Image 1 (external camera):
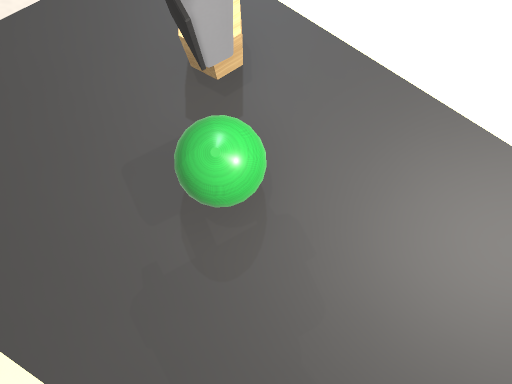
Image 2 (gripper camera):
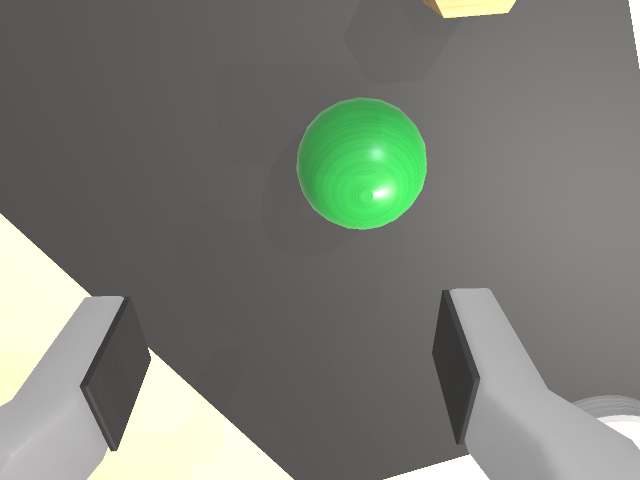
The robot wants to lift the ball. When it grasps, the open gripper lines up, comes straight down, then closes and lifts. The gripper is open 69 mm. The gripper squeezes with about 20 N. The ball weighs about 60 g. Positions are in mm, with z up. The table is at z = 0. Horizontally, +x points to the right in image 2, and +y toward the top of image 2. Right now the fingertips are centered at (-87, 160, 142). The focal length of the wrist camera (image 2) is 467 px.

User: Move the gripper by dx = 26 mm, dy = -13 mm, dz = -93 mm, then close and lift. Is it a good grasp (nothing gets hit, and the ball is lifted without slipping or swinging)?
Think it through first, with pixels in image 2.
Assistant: Open fingertips: (279, 188) and (445, 184)
Their height above the table: 49 mm
Way in: clear.
The fingers overlap it by 9 mm from their tips.
They meet a corner or a slope.
That's too steep for friction to hold.
Answer: No
